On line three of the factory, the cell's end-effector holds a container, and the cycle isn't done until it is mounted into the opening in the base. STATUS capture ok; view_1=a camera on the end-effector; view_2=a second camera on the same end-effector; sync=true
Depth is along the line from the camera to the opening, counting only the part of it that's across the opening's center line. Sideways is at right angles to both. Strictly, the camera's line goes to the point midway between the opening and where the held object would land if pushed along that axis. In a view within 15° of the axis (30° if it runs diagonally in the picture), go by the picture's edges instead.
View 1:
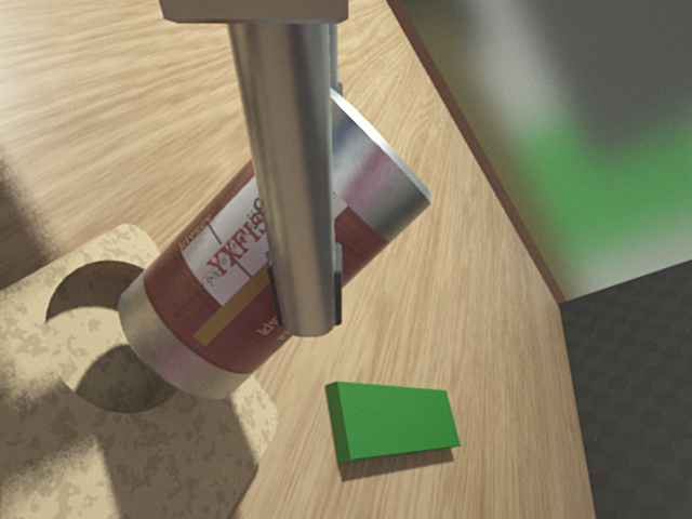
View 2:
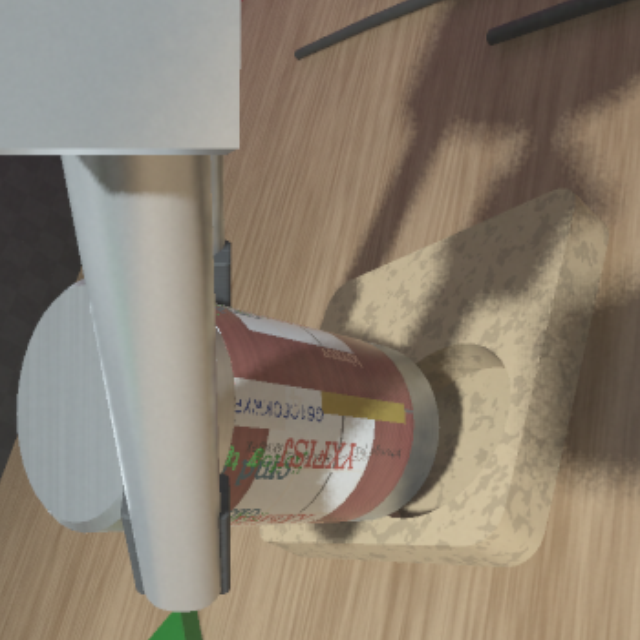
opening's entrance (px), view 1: (127, 333)
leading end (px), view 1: (179, 343)
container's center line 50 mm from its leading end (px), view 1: (284, 238)
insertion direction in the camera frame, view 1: [-0.80, 0.37, 0.47]
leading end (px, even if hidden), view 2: (364, 433)
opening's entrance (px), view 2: (427, 429)
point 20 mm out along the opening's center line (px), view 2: (375, 397)
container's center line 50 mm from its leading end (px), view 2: (234, 420)
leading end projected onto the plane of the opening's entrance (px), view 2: (391, 449)
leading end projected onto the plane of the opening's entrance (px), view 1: (158, 352)

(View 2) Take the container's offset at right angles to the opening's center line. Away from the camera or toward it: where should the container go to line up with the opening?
Toward it

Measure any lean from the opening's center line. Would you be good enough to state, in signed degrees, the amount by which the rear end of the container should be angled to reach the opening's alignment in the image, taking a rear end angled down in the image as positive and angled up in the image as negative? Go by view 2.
-13°

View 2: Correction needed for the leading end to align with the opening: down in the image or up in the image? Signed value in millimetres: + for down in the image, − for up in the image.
-9.6

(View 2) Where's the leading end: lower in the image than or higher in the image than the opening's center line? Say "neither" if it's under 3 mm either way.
lower

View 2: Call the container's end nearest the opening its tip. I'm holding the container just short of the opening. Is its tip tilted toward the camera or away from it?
Away from the camera.

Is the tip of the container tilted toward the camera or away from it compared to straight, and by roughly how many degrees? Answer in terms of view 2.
Away from the camera, 22°

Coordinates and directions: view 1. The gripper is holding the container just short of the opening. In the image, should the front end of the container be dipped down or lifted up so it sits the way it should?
up

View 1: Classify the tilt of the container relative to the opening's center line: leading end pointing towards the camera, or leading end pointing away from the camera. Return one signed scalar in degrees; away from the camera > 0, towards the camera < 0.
-19
